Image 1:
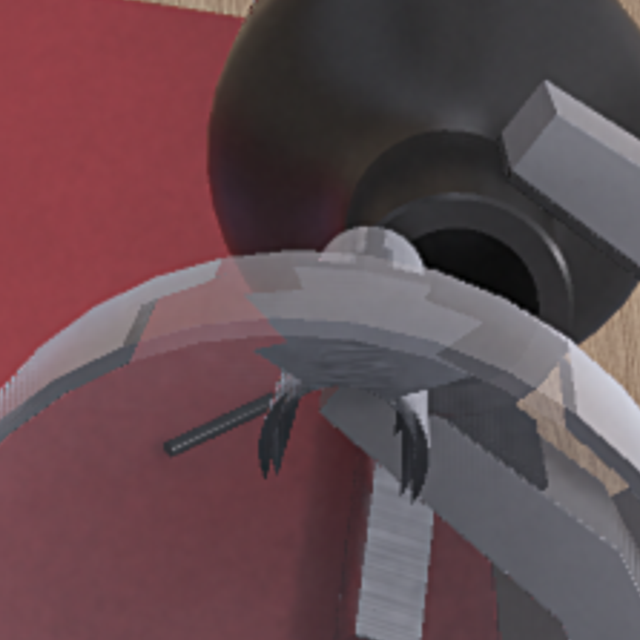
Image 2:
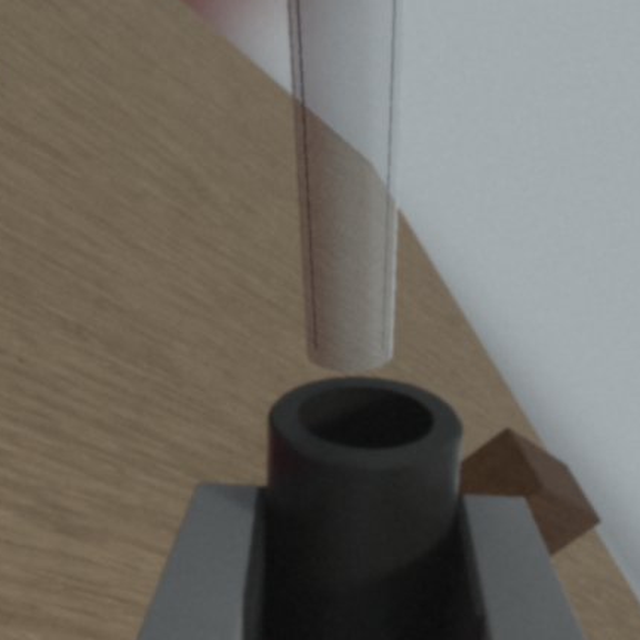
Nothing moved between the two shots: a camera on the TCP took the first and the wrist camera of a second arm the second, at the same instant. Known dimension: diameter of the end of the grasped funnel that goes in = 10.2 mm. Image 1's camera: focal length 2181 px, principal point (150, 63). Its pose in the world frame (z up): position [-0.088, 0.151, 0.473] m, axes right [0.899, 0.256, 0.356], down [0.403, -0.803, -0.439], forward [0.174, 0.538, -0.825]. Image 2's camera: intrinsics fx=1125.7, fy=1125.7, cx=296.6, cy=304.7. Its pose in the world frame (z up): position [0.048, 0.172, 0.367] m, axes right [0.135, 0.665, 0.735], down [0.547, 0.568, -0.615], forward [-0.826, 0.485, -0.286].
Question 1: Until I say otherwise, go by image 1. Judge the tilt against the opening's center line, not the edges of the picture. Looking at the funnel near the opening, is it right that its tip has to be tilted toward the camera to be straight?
No

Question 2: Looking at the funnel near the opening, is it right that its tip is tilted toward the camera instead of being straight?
Yes

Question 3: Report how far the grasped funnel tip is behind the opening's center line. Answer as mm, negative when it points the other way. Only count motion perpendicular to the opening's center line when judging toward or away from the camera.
-3.3

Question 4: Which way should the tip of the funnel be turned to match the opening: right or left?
Left

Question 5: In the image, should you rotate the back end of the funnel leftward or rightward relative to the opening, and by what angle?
Rightward, 2°
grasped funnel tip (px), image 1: (370, 278)
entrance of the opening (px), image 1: (456, 307)
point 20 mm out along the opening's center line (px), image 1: (465, 387)
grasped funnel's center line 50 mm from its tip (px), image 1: (326, 561)
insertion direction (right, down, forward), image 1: [0.11, -0.16, 0.98]
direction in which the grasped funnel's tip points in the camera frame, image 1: [0.14, -0.20, 0.97]
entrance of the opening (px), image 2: (365, 416)
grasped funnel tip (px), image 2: (349, 354)
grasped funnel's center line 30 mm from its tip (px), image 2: (346, 36)
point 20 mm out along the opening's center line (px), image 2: (378, 204)
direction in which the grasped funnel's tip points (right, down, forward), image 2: [0.03, 0.93, 0.36]
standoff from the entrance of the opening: 3.0 mm
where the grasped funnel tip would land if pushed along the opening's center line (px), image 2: (348, 382)
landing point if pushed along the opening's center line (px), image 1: (370, 268)
